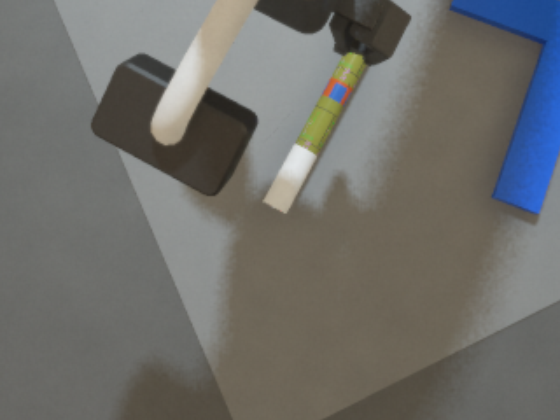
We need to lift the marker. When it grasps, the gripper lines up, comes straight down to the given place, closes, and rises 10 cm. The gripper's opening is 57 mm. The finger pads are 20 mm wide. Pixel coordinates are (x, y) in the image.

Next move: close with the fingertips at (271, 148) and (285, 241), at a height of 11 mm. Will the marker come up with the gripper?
No.
